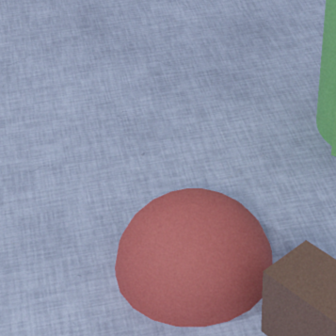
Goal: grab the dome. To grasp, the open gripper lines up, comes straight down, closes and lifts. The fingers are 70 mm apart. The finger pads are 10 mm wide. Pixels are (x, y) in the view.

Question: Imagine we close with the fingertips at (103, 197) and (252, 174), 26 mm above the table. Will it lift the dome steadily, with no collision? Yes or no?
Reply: No
